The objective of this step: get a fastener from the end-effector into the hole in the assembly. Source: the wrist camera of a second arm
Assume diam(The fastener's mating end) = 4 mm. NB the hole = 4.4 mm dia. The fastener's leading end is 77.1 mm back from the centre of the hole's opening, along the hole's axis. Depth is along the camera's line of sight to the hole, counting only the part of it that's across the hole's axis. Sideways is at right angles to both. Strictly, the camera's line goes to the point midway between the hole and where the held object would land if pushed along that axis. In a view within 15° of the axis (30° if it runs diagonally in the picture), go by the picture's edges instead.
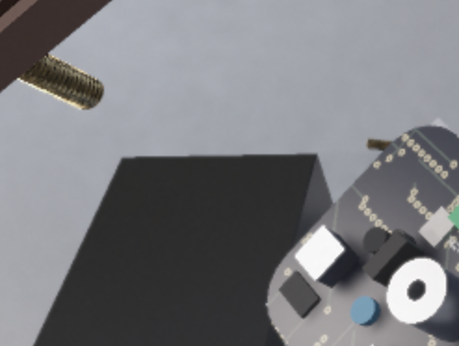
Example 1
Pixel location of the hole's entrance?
(416, 290)

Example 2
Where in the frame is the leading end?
(90, 94)

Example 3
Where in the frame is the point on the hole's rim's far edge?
(408, 285)

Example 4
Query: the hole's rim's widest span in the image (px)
23 px

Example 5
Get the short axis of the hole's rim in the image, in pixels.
19 px

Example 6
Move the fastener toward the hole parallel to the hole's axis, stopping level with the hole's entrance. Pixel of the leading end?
(420, 285)

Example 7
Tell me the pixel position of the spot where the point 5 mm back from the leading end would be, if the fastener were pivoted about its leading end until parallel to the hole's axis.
(53, 73)

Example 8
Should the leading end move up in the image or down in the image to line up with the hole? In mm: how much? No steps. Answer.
Down, 1.1 mm

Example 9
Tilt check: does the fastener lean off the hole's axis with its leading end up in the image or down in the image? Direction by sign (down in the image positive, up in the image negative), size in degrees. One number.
-3

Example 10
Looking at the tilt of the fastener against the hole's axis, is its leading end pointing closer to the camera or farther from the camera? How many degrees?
Farther, 11°
